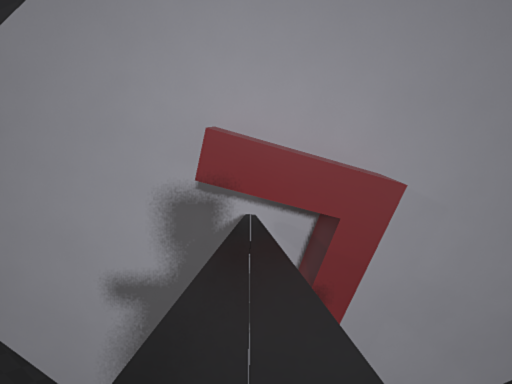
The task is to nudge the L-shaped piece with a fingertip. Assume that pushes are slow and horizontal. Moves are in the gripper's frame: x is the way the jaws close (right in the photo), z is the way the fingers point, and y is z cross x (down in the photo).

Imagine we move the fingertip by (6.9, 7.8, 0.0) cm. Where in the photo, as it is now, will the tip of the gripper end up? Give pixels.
(345, 319)

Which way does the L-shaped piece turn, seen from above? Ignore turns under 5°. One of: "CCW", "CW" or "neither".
CCW
